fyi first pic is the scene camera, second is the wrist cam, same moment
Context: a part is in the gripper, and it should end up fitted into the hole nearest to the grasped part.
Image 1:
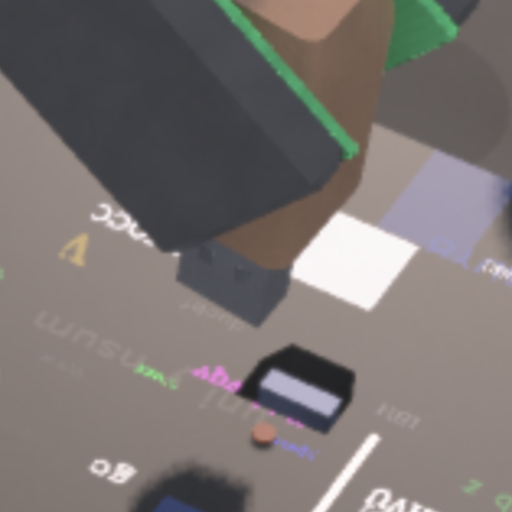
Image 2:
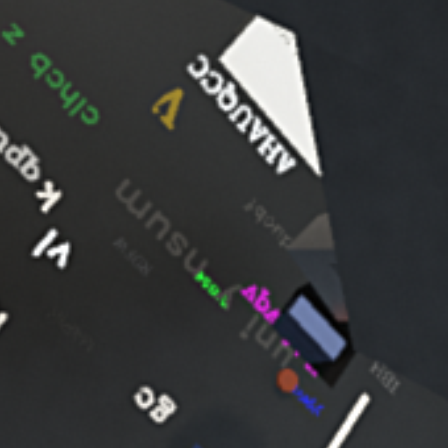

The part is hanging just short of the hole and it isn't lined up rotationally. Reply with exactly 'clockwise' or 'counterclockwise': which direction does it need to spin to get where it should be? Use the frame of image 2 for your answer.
counterclockwise

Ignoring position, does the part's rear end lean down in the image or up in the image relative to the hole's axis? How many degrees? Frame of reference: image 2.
Down, 8.3°

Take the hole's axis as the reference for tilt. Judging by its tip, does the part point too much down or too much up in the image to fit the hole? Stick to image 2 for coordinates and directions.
up

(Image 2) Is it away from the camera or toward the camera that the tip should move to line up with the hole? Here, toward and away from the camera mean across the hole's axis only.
Away

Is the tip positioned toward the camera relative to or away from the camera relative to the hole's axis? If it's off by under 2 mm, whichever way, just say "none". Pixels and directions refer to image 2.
Toward

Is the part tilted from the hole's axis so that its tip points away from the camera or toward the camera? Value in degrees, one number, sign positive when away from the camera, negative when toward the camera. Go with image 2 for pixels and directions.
3.7

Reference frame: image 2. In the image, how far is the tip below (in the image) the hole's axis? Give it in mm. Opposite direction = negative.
-6

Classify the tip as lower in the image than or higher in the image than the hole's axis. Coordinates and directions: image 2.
Higher
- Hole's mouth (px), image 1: (301,385)
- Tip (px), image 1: (241,278)
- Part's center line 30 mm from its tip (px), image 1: (282,48)
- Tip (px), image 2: (337,257)
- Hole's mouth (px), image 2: (323,326)
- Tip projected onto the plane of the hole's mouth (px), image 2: (276,271)
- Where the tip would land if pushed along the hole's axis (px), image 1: (230,350)

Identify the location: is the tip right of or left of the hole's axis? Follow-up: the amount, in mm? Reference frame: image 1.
Left, 6 mm
